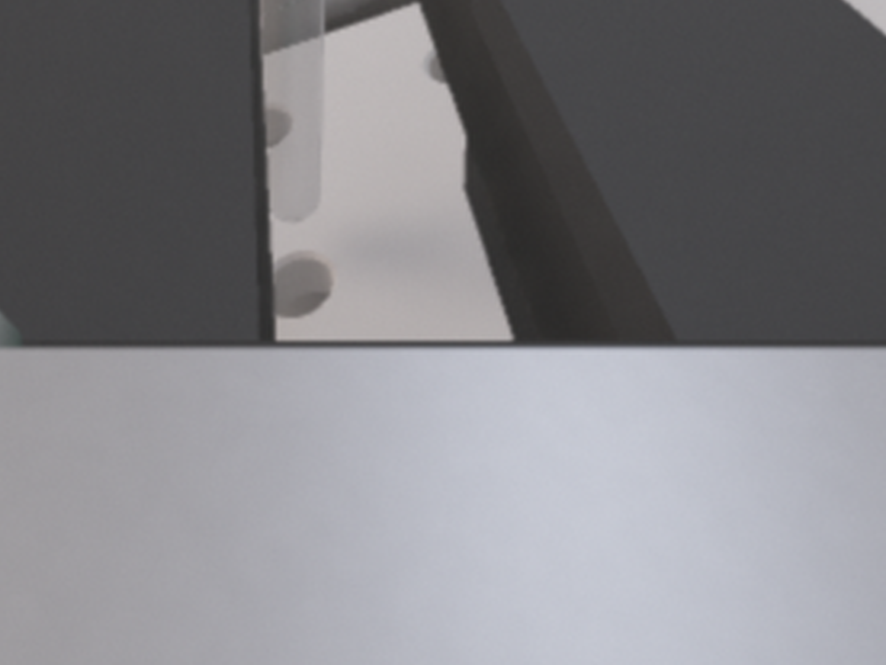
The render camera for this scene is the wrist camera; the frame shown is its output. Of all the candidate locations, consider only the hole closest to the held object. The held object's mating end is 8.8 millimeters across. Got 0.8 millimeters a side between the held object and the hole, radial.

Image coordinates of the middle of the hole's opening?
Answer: [297, 283]
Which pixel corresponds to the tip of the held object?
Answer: [290, 216]
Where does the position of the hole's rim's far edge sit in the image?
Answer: [288, 258]
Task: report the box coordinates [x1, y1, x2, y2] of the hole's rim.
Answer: [263, 254, 331, 314]
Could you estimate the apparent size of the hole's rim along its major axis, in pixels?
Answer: 72 px
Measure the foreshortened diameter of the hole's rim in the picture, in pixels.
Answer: 55 px
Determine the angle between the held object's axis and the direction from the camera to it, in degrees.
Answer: 55°
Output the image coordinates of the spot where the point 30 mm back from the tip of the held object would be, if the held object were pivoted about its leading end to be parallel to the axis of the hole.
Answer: [231, 51]
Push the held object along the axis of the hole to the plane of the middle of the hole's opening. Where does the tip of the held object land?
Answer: [301, 247]
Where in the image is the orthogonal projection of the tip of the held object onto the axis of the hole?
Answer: [286, 252]
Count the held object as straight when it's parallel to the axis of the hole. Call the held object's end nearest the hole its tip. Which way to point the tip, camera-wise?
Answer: Away from the camera.
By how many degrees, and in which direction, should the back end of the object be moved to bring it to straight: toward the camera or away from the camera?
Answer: 4°, toward the camera
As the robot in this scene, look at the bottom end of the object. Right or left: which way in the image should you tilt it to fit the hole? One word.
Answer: right
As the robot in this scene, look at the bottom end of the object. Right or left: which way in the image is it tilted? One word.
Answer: left
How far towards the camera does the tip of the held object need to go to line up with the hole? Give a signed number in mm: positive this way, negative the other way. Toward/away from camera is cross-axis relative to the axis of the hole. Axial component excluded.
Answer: 6.1
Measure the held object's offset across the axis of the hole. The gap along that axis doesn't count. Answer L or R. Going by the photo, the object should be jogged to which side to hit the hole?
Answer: L
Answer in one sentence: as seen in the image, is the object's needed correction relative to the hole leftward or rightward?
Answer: Its needed correction is leftward.
